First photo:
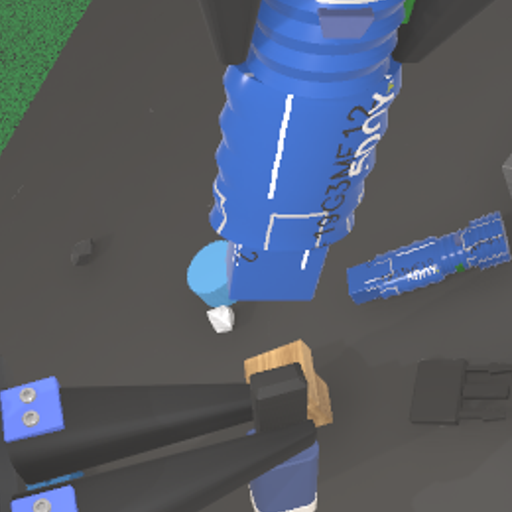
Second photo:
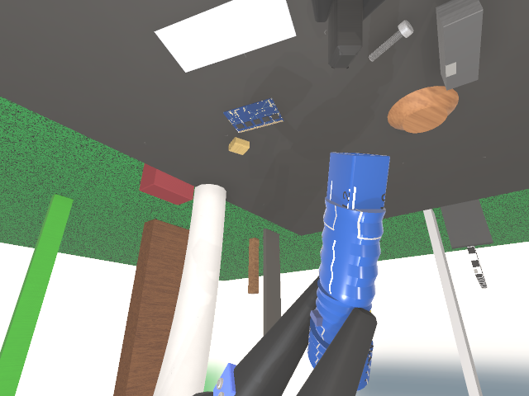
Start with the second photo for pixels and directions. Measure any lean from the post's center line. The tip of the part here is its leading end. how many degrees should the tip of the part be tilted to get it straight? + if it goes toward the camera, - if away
-9°
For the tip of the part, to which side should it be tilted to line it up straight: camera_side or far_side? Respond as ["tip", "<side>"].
["tip", "far_side"]
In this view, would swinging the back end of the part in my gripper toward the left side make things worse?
Yes
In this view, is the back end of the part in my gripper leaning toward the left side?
Yes
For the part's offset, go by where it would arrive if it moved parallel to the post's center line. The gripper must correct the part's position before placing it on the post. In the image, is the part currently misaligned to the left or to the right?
To the right
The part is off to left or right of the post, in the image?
Right
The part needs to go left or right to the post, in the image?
Left
